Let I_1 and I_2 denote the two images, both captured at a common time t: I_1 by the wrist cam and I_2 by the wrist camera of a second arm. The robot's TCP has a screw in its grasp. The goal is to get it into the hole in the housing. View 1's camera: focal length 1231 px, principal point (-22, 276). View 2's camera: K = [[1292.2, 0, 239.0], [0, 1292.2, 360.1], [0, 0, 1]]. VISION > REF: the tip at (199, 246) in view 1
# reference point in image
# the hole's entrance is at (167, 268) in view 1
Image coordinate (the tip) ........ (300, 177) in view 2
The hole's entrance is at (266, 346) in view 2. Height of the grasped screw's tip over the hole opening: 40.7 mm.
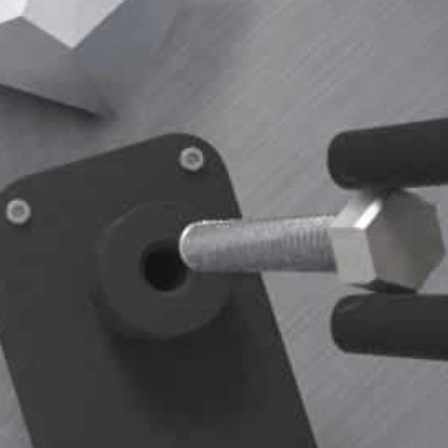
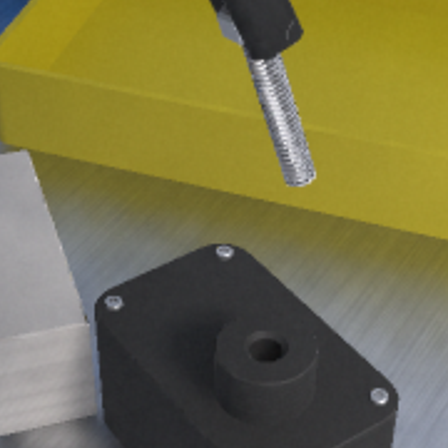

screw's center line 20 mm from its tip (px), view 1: (298, 243)
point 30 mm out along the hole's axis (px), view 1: (221, 247)
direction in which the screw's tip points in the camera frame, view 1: [-0.35, -0.01, 0.94]
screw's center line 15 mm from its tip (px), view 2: (280, 110)
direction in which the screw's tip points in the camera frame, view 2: [0.27, 0.68, 0.69]
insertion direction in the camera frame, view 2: [-0.02, 0.70, 0.71]
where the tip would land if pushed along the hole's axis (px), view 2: (290, 336)
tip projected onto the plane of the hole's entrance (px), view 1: (131, 275)
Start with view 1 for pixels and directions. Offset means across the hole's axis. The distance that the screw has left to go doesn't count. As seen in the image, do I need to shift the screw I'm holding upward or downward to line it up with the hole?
upward
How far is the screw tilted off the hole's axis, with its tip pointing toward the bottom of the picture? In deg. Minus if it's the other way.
-5
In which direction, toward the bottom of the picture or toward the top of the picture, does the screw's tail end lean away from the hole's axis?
down
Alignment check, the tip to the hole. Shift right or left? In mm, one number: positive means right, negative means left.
5.6
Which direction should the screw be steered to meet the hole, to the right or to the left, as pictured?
It should be steered to the right.
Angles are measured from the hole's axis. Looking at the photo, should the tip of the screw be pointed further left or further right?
It should be pointed further right.
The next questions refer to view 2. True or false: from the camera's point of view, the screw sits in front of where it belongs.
False
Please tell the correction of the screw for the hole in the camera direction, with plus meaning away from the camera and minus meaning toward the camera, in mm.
-3.1 mm
